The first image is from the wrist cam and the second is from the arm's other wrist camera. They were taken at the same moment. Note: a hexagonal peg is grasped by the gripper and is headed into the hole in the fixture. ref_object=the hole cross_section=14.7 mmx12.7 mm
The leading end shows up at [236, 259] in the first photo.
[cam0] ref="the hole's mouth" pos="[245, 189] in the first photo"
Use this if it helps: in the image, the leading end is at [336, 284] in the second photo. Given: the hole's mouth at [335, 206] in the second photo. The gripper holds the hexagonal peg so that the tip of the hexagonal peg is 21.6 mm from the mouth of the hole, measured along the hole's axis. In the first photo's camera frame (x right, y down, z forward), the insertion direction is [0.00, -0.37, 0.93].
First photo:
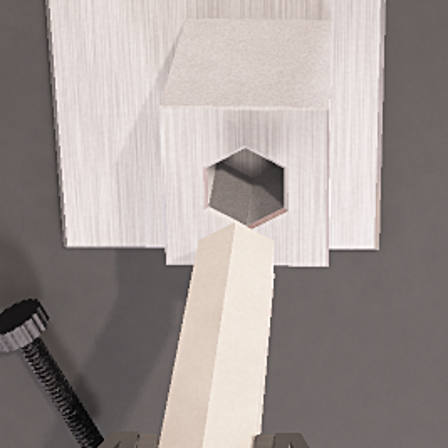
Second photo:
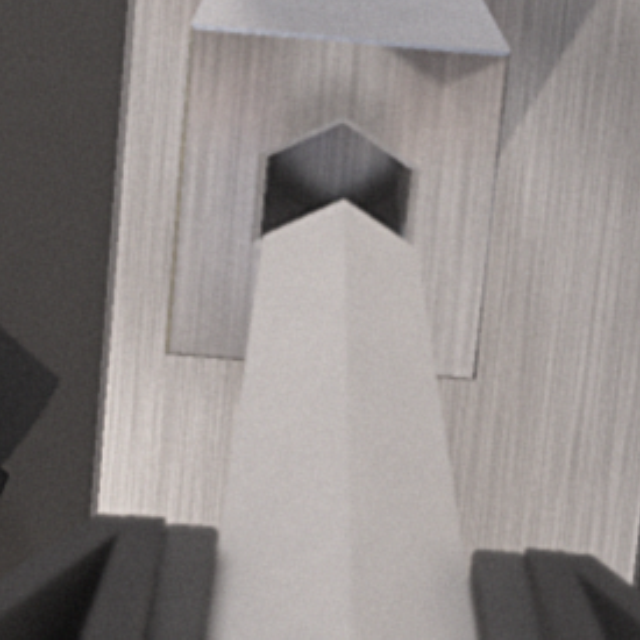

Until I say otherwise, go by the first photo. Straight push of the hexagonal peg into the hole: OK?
Yes. It's lined up and straight, so slide it straight in.
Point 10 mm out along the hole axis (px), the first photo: [241, 218]
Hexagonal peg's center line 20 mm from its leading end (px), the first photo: [226, 334]
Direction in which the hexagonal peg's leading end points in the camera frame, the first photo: [0.00, -0.37, 0.93]
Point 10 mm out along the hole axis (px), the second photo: [335, 241]
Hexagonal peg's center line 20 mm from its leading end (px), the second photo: [336, 394]
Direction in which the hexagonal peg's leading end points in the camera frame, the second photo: [0.00, -0.13, 0.99]
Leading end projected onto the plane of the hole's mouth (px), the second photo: [336, 200]
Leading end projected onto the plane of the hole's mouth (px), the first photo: [245, 191]
